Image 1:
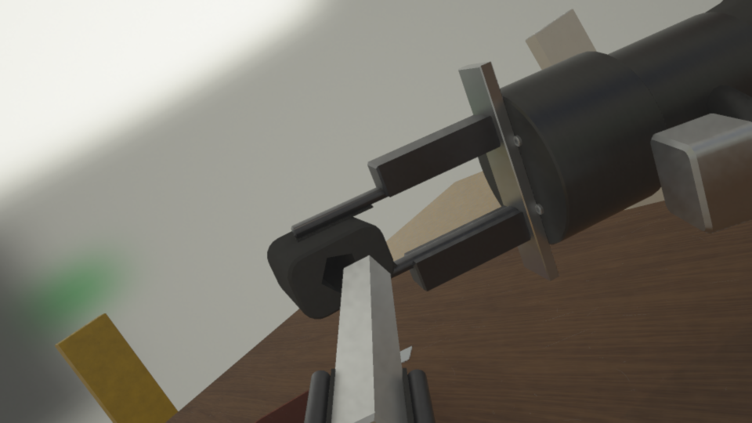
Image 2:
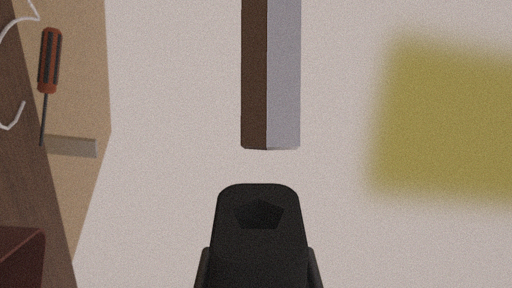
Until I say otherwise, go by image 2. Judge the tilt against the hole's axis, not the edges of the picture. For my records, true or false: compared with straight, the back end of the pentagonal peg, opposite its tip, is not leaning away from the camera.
False

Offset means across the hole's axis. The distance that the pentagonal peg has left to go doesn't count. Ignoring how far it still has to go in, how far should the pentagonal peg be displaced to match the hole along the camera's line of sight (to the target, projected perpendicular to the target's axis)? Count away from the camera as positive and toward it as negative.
+3 mm

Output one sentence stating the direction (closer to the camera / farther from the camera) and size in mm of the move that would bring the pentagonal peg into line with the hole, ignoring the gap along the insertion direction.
Move it 3 mm farther from the camera.

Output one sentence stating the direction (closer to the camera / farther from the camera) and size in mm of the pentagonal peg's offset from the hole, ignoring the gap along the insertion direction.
The pentagonal peg is 3 mm closer to the camera.

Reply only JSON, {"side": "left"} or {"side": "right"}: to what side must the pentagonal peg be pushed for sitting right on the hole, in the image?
{"side": "left"}

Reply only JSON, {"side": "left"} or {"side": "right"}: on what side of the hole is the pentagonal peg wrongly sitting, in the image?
{"side": "right"}
